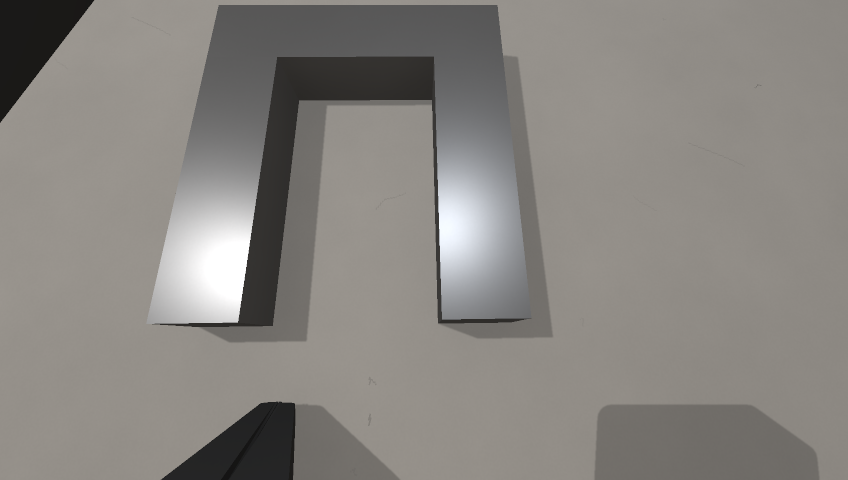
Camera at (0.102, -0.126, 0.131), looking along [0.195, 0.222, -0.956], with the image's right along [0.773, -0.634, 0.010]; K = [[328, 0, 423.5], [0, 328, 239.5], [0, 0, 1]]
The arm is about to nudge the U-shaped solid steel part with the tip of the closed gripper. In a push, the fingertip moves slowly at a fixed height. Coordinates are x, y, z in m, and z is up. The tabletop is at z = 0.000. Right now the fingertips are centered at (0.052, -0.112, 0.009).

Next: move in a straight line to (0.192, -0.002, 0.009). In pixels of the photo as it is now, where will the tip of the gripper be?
(403, 16)

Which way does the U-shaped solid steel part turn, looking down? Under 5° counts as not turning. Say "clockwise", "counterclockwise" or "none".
none

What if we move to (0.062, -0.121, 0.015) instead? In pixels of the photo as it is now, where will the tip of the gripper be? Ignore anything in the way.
(313, 410)

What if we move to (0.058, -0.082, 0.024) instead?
(225, 318)
